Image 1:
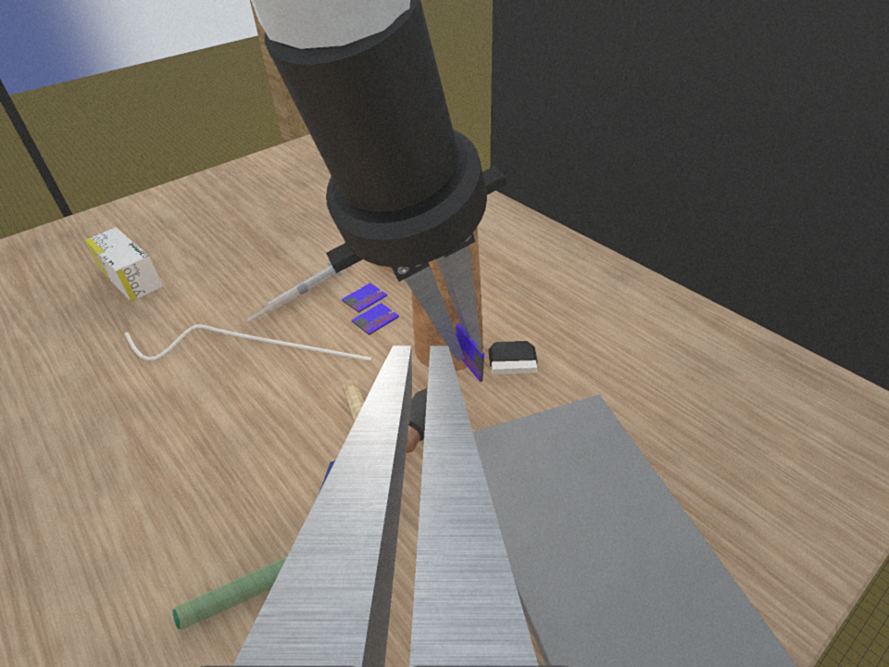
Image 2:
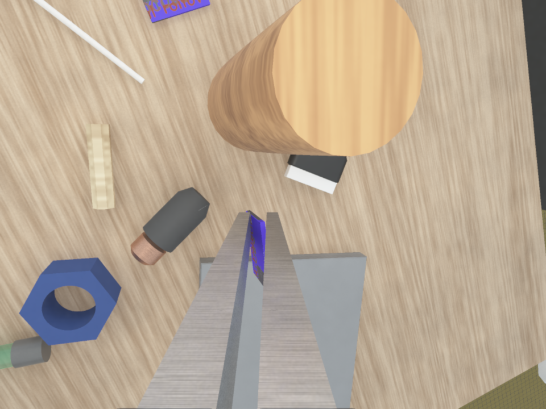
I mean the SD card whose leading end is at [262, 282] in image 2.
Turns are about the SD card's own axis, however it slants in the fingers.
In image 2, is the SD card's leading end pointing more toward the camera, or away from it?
Away
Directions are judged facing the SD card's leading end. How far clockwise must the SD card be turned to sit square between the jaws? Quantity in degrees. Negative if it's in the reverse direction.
-18
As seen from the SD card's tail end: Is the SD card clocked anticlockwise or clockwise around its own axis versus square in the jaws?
Anticlockwise
